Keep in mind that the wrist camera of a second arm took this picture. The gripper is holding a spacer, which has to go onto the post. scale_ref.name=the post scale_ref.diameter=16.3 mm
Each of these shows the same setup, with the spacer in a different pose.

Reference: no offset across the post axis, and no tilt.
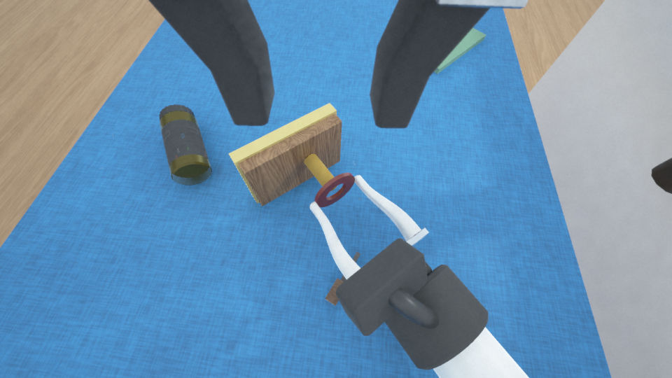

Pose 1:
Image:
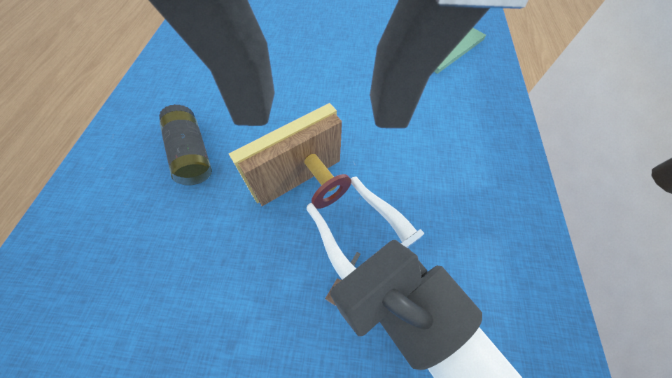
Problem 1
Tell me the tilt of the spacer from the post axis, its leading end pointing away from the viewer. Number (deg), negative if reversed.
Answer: 0

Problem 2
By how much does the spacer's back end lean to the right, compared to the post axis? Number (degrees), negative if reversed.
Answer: 0
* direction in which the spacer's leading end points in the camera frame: [-0.58, -0.72, 0.38]

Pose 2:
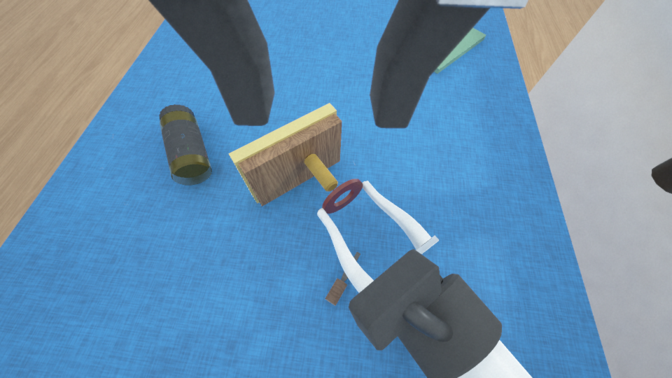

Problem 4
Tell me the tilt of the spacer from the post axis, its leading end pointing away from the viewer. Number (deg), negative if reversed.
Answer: 0

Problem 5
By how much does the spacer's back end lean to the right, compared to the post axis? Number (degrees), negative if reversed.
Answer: 0
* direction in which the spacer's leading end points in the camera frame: [-0.58, -0.73, 0.38]

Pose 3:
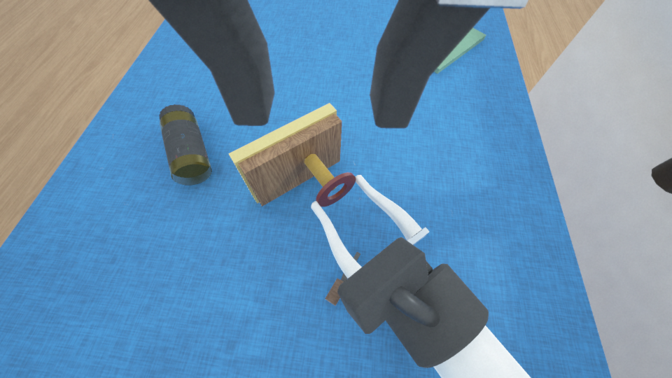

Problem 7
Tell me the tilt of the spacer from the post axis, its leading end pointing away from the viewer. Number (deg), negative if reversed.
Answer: 0

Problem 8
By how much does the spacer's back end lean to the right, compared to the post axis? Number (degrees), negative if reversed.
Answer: 0
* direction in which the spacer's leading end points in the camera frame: [-0.58, -0.73, 0.38]

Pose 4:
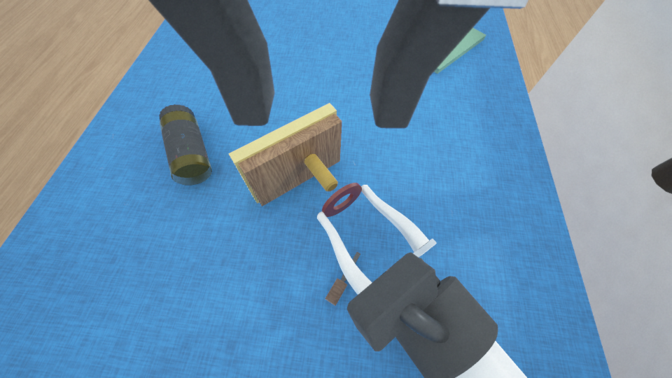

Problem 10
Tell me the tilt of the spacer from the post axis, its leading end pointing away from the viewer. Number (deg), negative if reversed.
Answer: 0

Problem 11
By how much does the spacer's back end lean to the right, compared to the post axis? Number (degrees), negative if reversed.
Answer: 0
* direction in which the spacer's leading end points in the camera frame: [-0.58, -0.73, 0.38]

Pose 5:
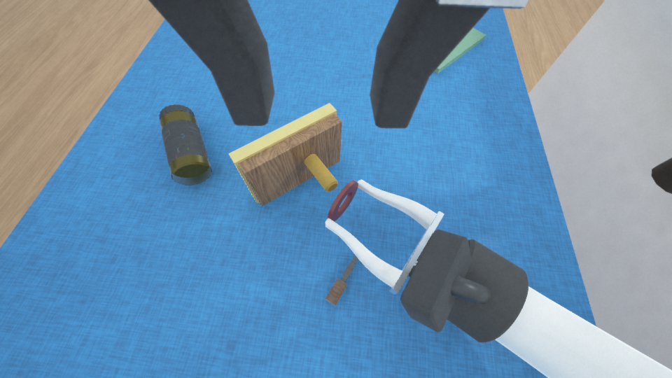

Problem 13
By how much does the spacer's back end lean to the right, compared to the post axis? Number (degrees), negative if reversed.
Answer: +18
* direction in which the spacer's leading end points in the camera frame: [-0.81, -0.52, 0.28]

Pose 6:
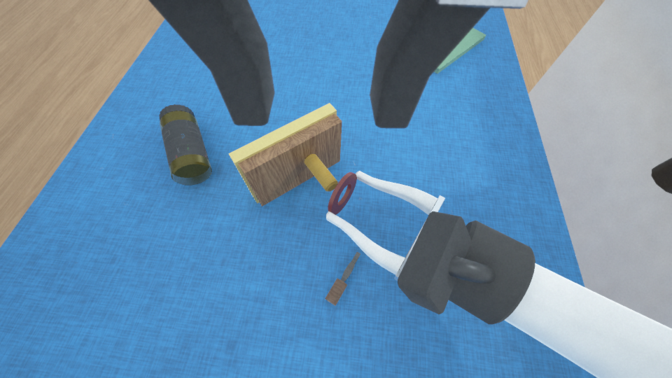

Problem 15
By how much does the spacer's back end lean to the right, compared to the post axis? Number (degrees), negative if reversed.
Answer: +21
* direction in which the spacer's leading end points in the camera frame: [-0.83, -0.45, 0.33]

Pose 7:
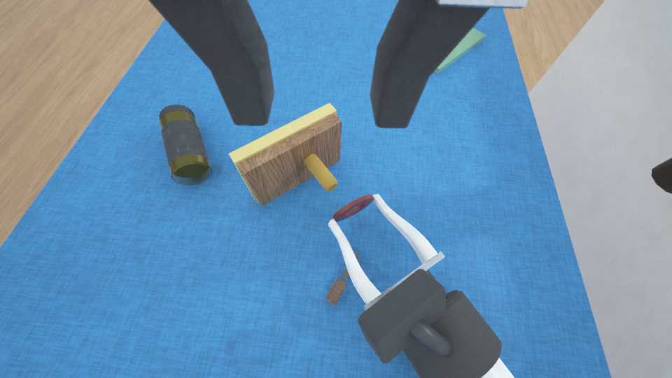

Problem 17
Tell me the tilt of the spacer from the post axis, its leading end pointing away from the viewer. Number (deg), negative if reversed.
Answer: -6

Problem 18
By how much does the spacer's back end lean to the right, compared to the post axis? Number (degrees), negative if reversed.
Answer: -8
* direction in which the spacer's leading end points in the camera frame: [-0.48, -0.83, 0.27]
